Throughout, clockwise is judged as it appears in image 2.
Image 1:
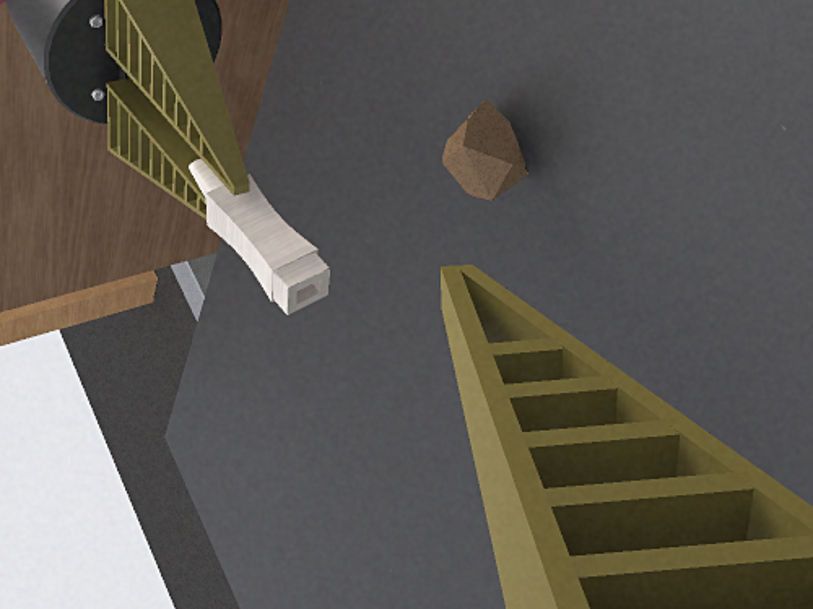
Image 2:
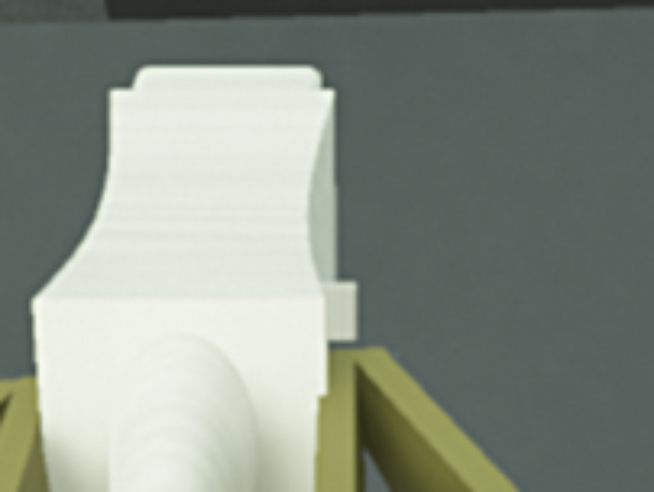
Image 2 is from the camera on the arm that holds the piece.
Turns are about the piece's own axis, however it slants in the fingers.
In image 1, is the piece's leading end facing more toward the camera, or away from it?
toward

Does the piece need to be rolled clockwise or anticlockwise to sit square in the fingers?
anticlockwise
